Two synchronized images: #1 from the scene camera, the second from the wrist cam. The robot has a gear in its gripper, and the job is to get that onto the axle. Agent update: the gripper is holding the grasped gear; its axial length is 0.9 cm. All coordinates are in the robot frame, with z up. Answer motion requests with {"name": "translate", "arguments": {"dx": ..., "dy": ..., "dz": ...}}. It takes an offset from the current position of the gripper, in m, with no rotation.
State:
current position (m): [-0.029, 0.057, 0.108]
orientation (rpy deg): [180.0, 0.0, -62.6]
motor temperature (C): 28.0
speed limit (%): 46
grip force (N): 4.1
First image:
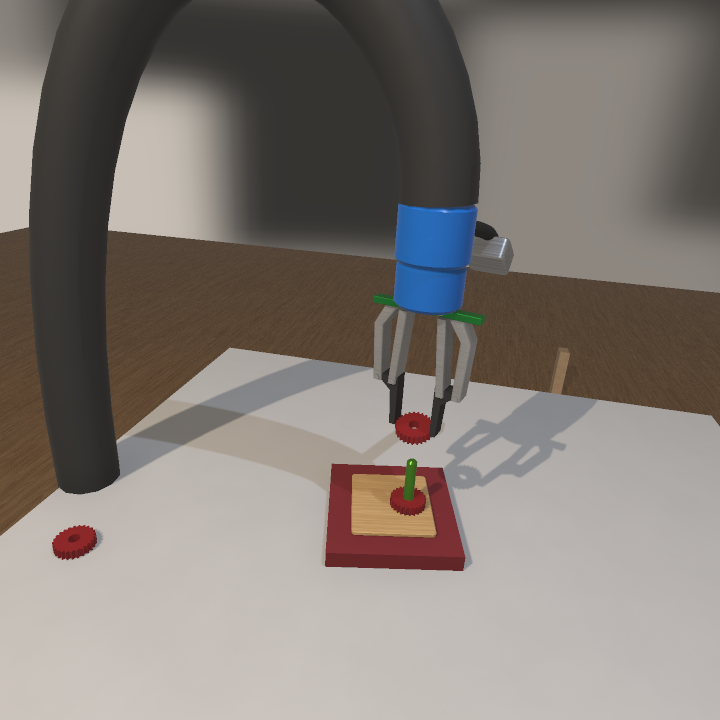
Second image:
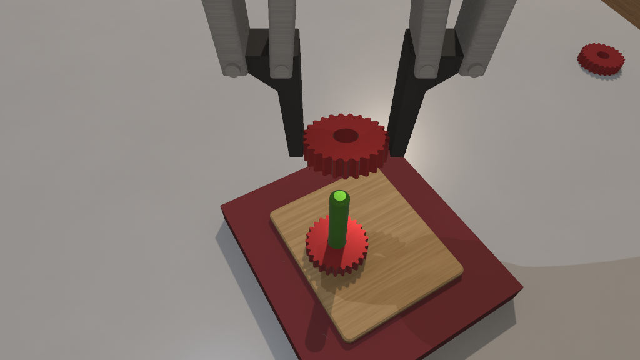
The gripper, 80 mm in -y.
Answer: {"name": "translate", "arguments": {"dx": 0.000, "dy": -0.080, "dz": 0.000}}
